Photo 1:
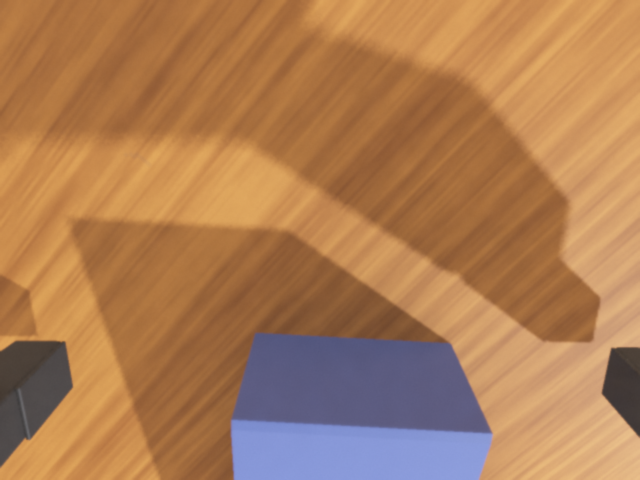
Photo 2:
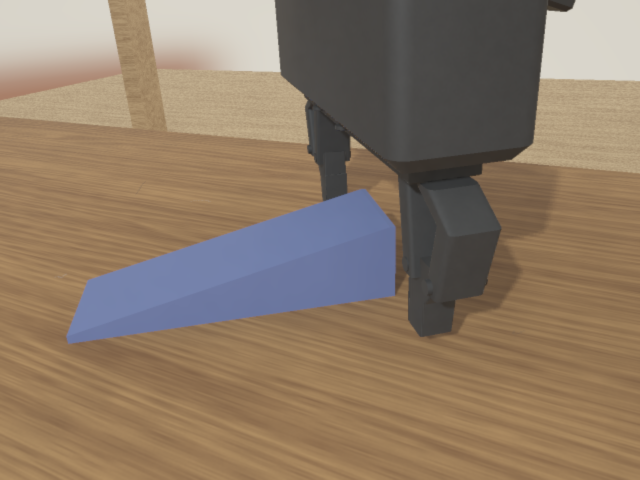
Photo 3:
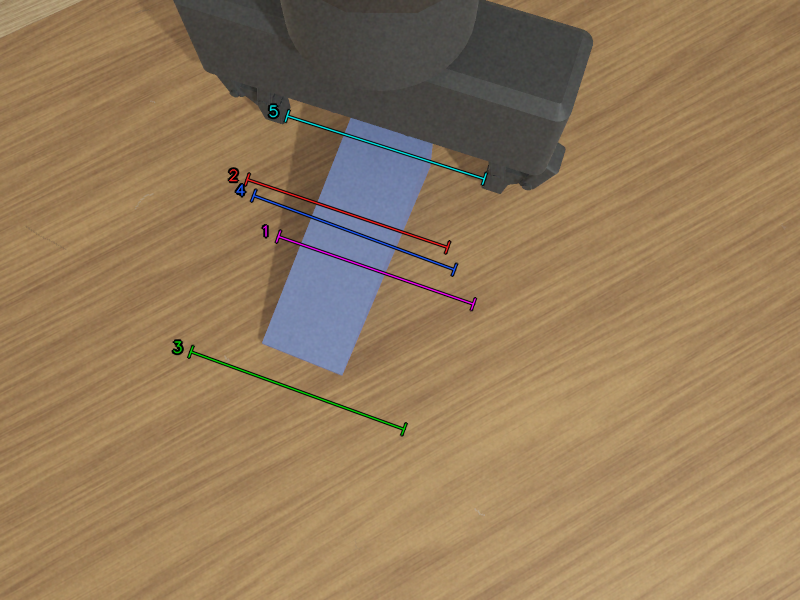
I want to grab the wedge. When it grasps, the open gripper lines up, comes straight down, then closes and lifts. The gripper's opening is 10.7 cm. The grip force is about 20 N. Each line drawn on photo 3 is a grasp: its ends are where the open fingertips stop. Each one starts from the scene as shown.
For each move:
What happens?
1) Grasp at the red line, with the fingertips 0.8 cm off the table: It's held firmly, and lifts cleanly.
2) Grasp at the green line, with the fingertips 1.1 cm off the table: The fingers miss it, and close on air.
